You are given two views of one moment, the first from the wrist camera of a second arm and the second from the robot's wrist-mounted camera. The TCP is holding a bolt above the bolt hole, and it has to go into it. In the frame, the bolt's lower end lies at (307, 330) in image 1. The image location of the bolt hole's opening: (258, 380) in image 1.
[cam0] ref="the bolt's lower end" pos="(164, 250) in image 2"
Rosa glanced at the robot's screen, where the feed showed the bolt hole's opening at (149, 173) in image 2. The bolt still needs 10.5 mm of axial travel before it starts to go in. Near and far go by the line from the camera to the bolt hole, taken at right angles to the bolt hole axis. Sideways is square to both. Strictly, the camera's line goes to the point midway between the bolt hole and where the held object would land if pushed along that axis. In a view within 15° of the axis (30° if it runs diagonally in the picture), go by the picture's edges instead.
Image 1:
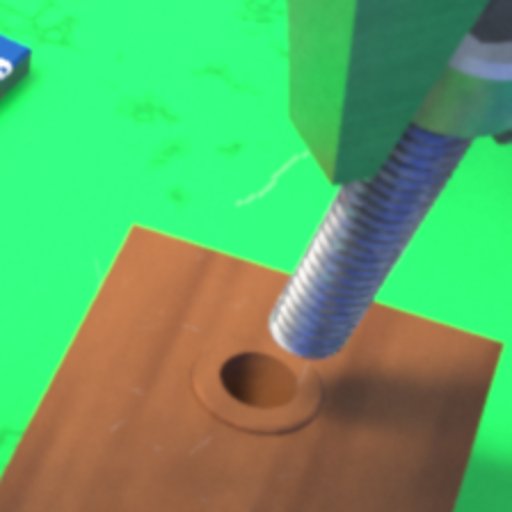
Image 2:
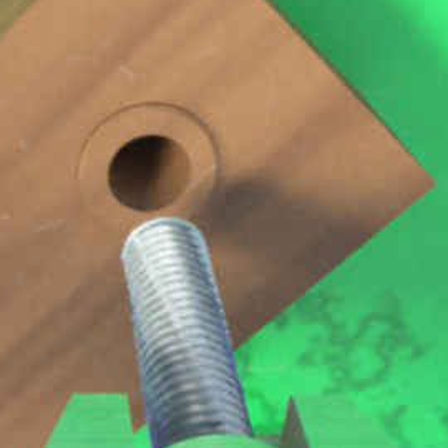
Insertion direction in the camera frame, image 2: [-0.03, -0.51, 0.86]
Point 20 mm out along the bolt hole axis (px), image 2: (183, 268)
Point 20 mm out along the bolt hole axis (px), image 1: (323, 236)

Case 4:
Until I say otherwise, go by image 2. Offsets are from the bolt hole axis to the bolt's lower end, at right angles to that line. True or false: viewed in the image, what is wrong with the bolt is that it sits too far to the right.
False

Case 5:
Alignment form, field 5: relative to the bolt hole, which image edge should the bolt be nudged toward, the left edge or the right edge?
Right edge

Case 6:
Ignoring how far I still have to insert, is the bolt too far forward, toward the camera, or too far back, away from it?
It's too far back.

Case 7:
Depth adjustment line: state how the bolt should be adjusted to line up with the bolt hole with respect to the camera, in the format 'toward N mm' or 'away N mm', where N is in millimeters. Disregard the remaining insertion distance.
toward 3 mm
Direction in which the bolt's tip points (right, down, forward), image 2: [0.00, -0.61, 0.79]

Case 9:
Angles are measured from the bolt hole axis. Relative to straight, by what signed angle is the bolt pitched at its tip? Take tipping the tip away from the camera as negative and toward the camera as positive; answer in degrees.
+6°

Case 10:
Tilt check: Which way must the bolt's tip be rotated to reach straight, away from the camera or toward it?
The tip must be rotated 6° away from the camera.
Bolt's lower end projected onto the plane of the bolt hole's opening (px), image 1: (273, 400)

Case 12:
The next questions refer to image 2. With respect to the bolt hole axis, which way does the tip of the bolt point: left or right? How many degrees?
4° right

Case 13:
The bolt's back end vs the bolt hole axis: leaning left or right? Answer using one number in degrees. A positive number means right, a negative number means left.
-4
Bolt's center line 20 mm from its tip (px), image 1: (390, 188)
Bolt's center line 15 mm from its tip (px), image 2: (184, 350)
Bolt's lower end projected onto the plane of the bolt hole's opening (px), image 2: (148, 203)

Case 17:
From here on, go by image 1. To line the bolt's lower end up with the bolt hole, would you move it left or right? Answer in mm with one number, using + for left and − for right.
2

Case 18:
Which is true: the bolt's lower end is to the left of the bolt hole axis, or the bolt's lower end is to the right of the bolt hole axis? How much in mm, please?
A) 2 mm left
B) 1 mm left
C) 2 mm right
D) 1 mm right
C
